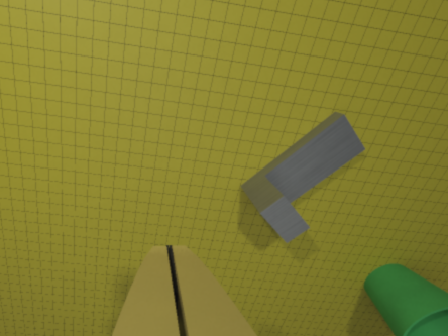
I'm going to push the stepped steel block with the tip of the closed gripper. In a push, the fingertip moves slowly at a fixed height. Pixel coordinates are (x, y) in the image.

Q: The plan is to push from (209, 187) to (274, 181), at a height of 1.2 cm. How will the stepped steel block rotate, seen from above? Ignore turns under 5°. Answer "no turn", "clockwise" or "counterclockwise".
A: counterclockwise
